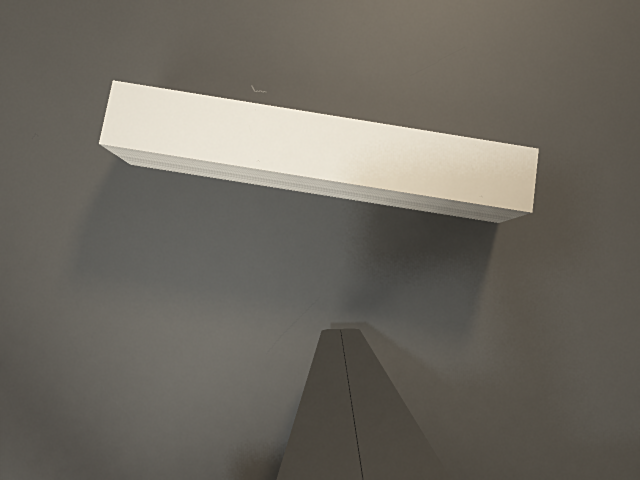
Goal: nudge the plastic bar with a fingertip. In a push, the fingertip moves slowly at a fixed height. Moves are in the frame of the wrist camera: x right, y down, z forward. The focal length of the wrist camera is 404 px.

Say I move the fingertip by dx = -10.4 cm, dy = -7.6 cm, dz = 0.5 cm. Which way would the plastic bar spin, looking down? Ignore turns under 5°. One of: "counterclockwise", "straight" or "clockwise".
straight

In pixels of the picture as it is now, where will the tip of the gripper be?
(45, 117)
